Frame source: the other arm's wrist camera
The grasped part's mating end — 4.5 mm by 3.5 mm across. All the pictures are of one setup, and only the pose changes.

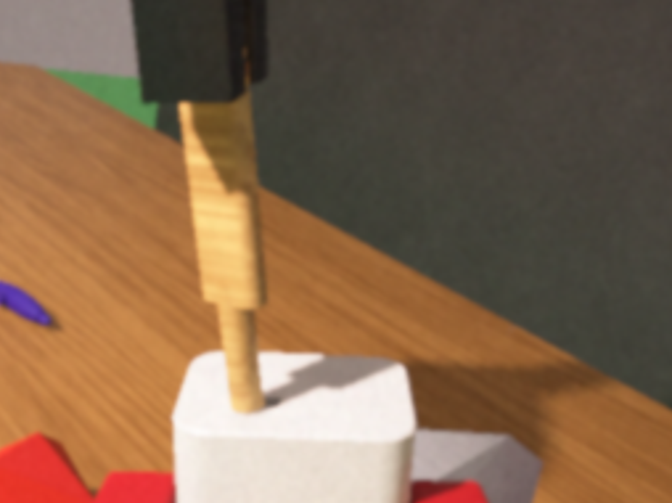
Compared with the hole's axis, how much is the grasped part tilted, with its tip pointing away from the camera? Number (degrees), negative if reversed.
0

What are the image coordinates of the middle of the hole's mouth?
(265, 401)

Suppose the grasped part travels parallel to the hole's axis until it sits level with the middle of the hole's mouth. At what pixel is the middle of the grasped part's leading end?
(247, 408)

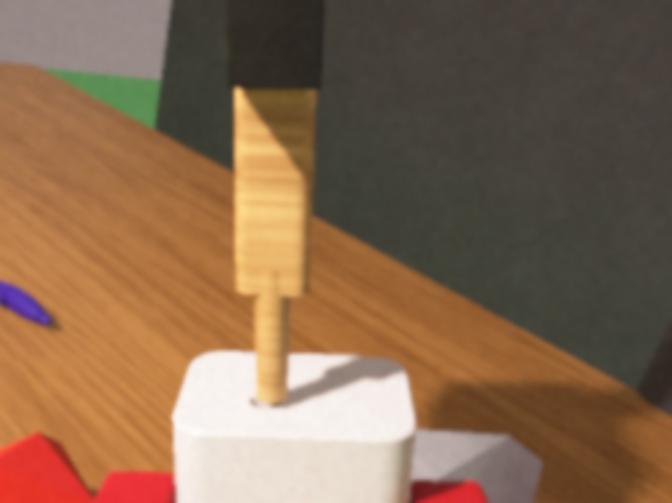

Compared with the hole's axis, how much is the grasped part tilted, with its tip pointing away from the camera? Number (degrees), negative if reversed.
0

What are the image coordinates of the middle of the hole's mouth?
(265, 401)

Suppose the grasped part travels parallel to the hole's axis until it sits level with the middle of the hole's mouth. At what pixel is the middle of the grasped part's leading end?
(271, 404)

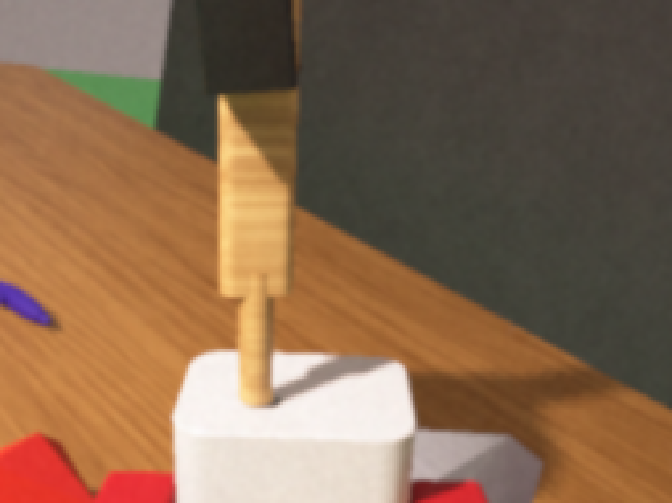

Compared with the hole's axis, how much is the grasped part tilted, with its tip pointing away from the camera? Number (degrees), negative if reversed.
-4

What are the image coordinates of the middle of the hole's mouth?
(265, 401)

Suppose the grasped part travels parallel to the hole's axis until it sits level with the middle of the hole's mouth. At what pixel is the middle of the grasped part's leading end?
(255, 403)

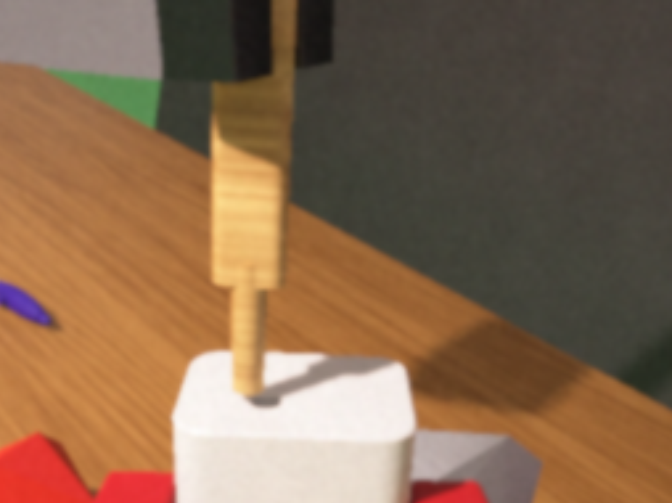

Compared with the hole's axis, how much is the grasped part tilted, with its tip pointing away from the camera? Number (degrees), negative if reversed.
0

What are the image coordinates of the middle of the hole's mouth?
(265, 401)

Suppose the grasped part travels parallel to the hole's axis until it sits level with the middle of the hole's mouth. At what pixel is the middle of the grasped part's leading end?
(247, 400)

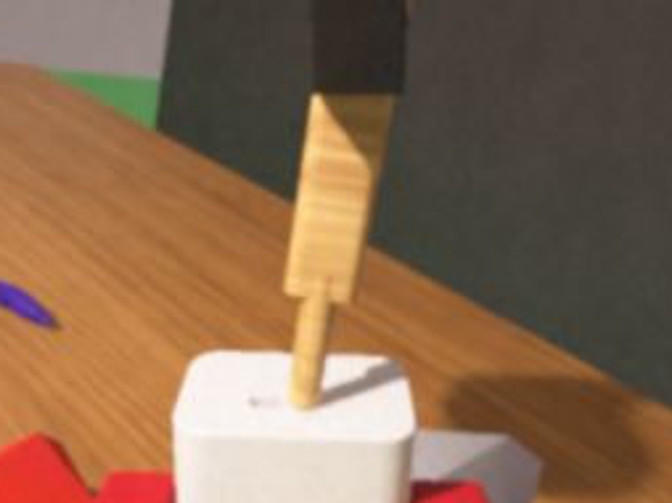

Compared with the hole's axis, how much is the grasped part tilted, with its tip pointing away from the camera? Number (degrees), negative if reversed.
-4

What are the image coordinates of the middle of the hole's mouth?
(265, 401)

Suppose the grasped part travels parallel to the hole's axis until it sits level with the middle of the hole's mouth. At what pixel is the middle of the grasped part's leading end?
(302, 405)

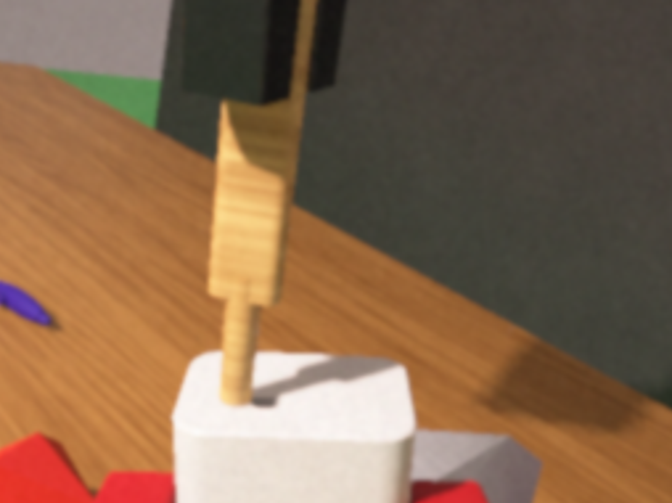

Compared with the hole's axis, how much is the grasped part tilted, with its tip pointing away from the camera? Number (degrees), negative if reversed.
2

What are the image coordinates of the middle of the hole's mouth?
(265, 401)

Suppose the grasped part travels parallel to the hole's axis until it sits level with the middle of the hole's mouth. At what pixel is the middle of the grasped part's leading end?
(234, 401)
